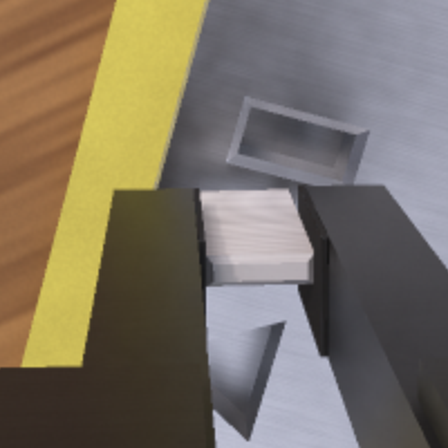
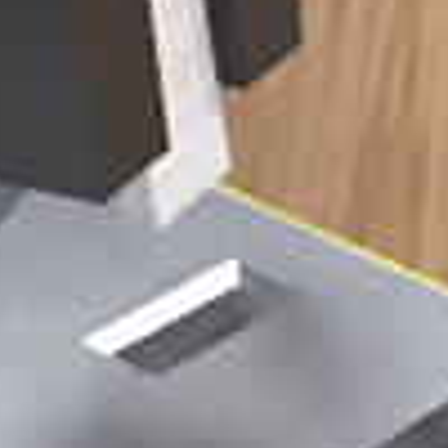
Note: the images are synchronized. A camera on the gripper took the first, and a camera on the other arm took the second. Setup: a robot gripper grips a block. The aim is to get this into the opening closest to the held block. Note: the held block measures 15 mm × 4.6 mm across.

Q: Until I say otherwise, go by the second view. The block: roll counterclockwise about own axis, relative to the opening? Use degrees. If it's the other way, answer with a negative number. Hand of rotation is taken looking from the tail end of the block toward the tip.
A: 16

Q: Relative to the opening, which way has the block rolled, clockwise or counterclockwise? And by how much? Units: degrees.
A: 16° counterclockwise

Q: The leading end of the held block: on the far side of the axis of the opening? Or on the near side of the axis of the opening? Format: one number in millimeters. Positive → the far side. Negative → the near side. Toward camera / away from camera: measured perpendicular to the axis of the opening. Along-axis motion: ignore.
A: 12.6

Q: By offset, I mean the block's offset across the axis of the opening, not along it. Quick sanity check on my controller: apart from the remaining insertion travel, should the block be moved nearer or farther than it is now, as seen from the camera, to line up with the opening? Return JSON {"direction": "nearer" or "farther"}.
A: {"direction": "nearer"}

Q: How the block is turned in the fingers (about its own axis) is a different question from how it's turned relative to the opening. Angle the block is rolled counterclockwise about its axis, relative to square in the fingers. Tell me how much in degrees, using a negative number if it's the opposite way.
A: 0
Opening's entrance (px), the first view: [298, 146]
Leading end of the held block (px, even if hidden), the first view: [242, 201]
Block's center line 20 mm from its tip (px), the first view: [252, 242]
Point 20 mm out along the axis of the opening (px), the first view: [312, 174]
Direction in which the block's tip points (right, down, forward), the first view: [-0.04, -0.24, 0.97]
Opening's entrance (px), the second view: [196, 317]
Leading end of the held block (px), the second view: [180, 203]
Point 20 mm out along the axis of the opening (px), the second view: [175, 160]
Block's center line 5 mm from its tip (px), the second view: [173, 164]
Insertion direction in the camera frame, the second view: [0.02, 0.83, 0.56]
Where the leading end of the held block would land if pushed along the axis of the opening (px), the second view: [188, 261]
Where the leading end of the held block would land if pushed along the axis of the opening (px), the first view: [239, 189]
